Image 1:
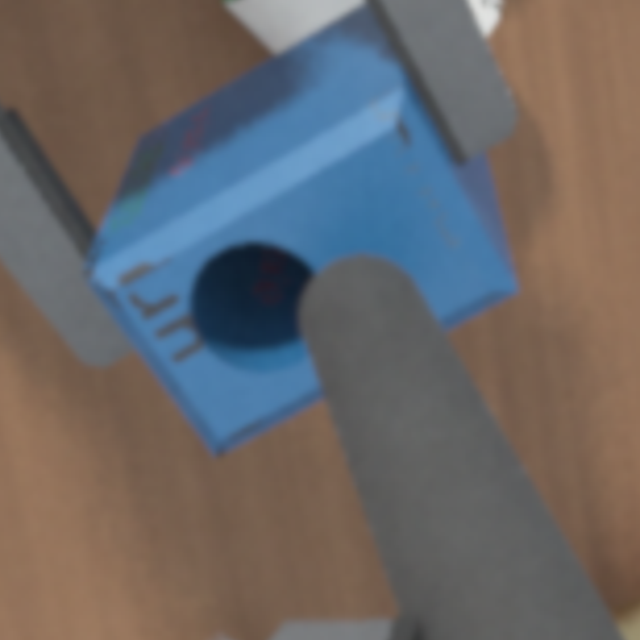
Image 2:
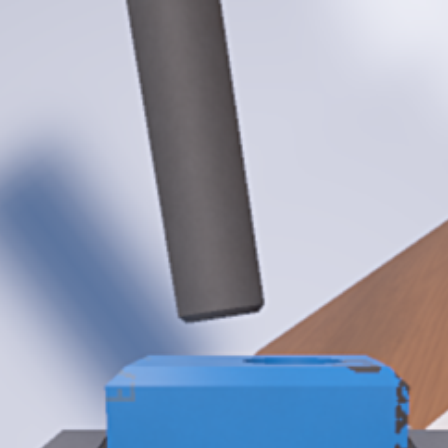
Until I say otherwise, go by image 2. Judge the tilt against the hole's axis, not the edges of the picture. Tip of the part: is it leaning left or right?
Right.

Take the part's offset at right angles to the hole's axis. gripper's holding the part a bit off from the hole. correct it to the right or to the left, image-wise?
to the right

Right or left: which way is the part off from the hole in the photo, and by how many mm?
Left, 10 mm

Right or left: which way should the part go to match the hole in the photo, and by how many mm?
Right, 10 mm

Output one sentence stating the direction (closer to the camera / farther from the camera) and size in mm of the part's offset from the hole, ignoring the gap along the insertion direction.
The part is 4 mm farther from the camera.
